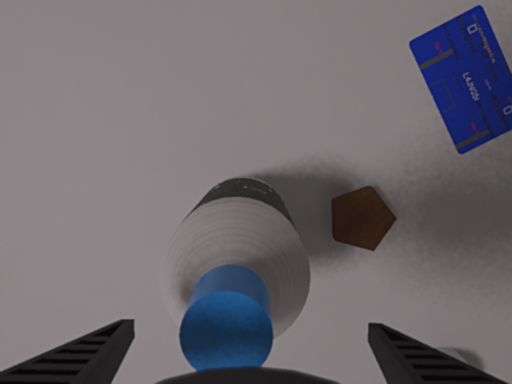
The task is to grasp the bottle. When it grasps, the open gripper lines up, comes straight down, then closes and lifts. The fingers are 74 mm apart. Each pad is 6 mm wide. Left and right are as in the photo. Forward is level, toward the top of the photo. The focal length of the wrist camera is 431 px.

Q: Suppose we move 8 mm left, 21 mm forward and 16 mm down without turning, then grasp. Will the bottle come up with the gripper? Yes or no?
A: No

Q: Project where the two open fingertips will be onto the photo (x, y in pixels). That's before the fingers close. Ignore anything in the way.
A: (122, 250) and (335, 254)

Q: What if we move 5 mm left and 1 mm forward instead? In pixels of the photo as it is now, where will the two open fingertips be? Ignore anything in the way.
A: (119, 326) and (352, 329)

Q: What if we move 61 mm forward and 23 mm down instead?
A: (146, 135) and (356, 138)
